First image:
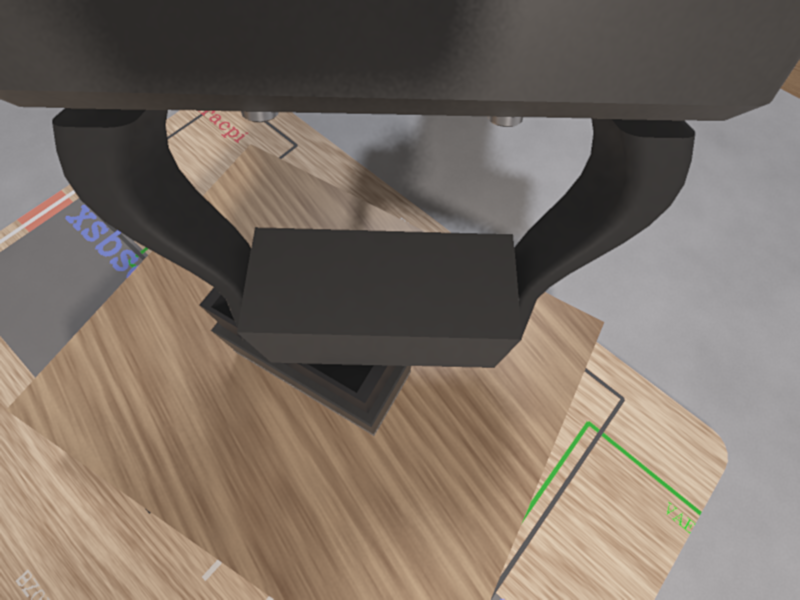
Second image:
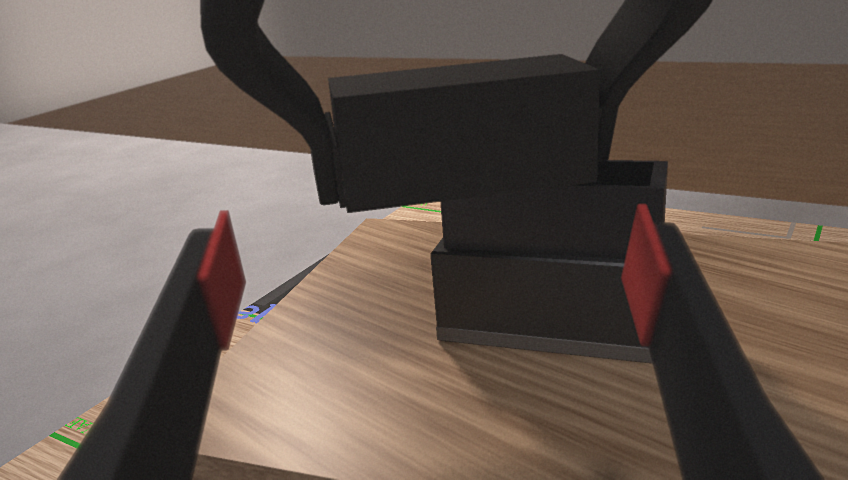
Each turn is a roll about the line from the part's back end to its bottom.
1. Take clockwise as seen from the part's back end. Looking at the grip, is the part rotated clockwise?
Yes

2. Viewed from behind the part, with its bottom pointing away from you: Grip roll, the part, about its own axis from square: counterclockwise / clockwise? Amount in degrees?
Clockwise, 2 degrees

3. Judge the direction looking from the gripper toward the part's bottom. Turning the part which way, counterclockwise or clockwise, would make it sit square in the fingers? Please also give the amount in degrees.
Counterclockwise, 2 degrees

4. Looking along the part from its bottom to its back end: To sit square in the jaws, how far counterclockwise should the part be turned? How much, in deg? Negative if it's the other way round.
-2
